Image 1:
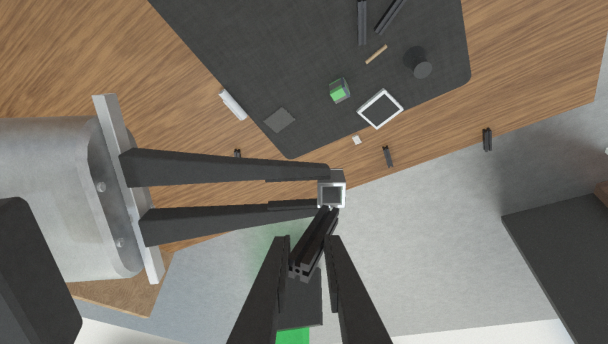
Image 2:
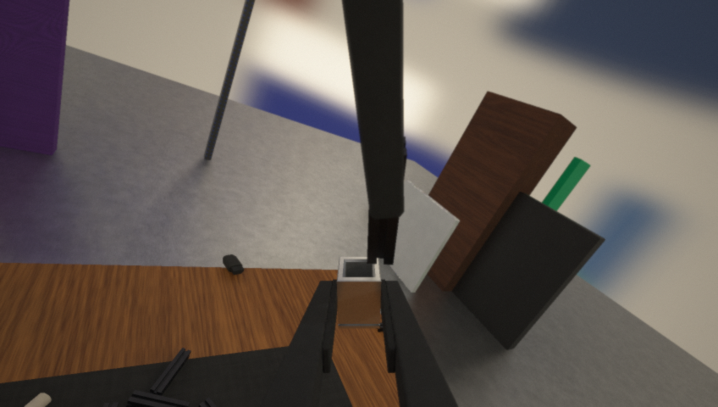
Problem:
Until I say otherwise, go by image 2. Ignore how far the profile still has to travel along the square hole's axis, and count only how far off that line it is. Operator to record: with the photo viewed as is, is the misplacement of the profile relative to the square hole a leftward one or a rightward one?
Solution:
Rightward

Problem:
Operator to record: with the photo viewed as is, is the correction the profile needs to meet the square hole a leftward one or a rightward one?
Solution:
Leftward

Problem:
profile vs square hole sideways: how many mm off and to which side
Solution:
8.3 mm, right

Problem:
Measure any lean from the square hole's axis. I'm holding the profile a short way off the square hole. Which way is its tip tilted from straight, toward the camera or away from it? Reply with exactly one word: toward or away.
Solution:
away

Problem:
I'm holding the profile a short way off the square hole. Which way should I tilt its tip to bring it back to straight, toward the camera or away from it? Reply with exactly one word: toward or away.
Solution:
toward

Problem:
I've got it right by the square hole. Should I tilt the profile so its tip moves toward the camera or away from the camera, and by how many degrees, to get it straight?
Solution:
Tip toward the camera, 19°
